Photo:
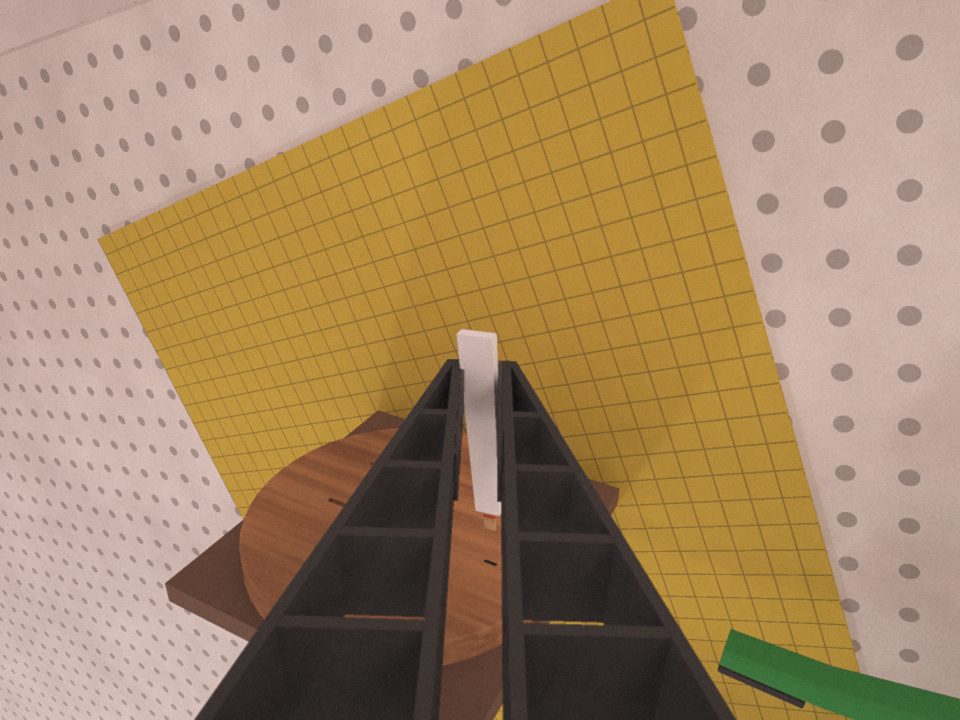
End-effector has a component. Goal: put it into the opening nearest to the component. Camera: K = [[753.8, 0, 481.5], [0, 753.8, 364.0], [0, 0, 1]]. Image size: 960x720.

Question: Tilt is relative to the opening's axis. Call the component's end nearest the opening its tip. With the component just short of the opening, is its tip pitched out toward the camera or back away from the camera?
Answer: Out toward the camera
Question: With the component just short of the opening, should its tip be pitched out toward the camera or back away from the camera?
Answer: Back away from the camera
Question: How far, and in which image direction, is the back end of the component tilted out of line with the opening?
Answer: 5° to the left
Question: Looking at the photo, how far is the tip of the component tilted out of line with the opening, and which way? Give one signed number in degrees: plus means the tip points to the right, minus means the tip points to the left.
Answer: 5°
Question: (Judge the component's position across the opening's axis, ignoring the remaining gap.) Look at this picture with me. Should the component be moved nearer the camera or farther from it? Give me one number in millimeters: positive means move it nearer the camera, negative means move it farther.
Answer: -4.4 mm
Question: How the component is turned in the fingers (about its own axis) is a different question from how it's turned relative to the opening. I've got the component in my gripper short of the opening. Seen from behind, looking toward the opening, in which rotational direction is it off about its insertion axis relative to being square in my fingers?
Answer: Clockwise
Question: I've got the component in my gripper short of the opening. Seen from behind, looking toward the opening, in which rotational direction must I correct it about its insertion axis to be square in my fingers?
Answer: Counter-clockwise
